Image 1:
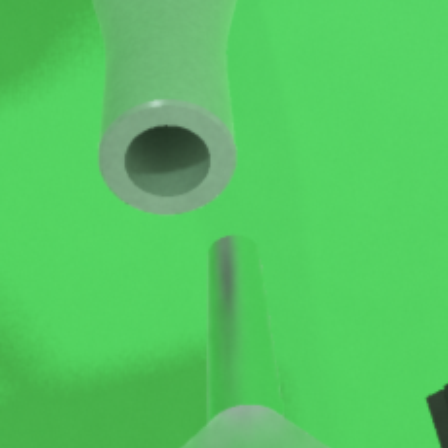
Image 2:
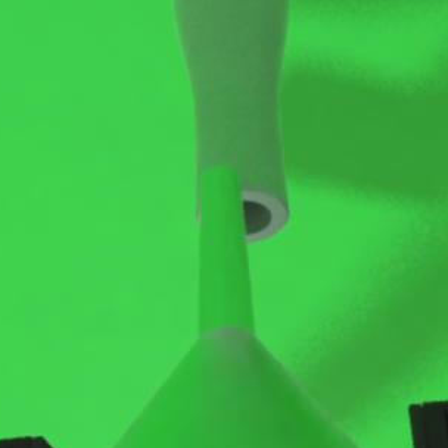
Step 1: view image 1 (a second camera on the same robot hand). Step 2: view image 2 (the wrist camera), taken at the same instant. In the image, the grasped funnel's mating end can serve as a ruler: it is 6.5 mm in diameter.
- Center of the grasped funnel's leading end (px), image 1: (233, 255)
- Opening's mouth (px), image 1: (167, 161)
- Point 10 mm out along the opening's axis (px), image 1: (168, 225)
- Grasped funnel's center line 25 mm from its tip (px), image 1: (247, 445)
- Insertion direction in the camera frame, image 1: [0.03, -0.48, 0.88]
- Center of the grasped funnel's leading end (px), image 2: (220, 178)
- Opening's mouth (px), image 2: (242, 218)
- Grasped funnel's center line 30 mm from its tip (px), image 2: (229, 396)
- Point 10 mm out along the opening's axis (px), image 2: (245, 278)
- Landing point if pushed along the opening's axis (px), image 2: (219, 166)
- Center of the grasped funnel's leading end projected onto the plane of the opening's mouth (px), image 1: (232, 243)
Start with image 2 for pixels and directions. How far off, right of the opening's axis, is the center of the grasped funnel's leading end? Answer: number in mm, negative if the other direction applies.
-2.8
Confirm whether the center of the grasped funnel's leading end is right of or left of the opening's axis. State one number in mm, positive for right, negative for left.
-2.8
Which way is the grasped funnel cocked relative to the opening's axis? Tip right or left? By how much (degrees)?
0°
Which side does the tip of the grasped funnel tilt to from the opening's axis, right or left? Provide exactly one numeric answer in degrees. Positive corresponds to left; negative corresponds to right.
0
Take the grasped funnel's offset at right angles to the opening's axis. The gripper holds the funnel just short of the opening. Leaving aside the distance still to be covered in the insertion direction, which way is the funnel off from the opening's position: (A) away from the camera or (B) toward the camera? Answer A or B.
B
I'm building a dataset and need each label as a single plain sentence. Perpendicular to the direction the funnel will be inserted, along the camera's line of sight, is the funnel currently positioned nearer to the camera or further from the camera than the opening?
It is positioned nearer to the camera.
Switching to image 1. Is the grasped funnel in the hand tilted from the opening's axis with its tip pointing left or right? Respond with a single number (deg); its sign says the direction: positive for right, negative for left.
0
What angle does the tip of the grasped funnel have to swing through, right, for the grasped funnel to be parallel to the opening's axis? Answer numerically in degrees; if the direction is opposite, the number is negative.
0
